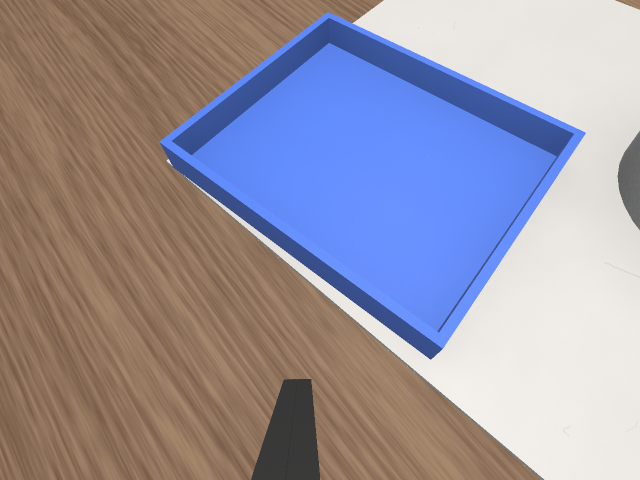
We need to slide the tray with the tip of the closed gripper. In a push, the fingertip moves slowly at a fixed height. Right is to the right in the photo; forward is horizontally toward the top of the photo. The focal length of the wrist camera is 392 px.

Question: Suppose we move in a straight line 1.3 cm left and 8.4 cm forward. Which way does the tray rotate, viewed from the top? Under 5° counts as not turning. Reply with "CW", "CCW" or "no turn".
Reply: CW

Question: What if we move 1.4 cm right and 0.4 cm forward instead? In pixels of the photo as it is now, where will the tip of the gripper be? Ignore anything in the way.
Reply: [336, 373]

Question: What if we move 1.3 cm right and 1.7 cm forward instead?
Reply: [334, 339]

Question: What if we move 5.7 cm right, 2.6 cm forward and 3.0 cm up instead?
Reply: [474, 287]
